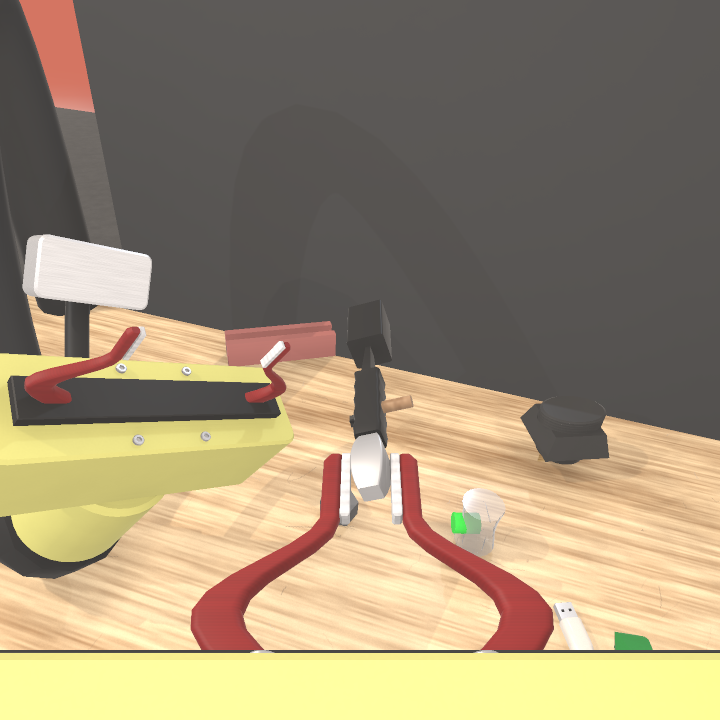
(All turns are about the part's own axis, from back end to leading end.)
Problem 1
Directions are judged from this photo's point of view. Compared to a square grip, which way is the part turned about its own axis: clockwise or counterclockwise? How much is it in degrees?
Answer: Counterclockwise, 17°
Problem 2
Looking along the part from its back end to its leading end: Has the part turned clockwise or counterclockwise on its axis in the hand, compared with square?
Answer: Counterclockwise
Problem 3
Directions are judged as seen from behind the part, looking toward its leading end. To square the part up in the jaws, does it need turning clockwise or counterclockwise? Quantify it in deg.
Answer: Clockwise, 17°
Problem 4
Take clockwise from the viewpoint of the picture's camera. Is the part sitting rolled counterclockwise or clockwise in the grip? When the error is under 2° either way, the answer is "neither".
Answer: Counterclockwise
